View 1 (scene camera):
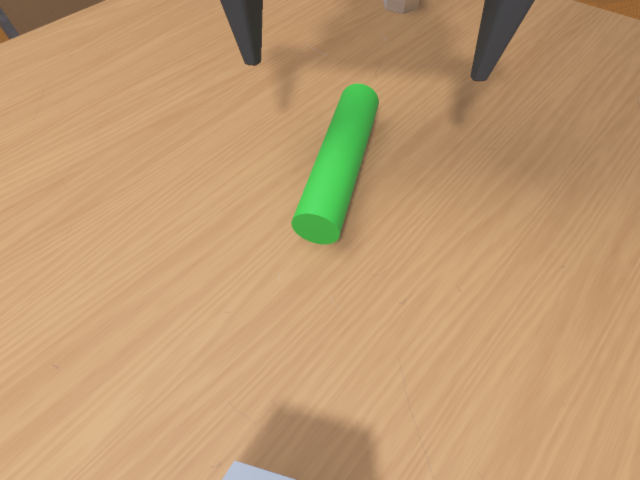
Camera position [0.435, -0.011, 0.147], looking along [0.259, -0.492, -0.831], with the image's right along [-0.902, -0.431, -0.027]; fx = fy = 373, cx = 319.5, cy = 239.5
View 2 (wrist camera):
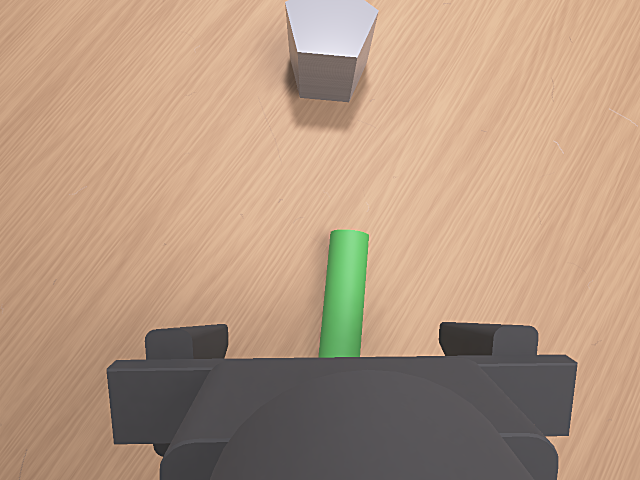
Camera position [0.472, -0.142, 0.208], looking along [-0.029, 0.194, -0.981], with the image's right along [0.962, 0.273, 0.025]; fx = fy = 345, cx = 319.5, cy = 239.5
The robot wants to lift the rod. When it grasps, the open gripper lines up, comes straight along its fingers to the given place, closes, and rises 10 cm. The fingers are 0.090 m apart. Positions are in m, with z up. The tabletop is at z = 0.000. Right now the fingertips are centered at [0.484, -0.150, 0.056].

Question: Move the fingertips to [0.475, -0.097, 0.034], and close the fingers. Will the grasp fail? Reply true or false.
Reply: true

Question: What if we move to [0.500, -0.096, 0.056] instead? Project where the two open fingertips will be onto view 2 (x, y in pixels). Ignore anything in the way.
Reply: [299, 225] and [495, 225]

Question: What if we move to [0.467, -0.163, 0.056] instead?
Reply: [179, 355] and [393, 352]

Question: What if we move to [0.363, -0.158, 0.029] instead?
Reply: [5, 279] and [186, 278]
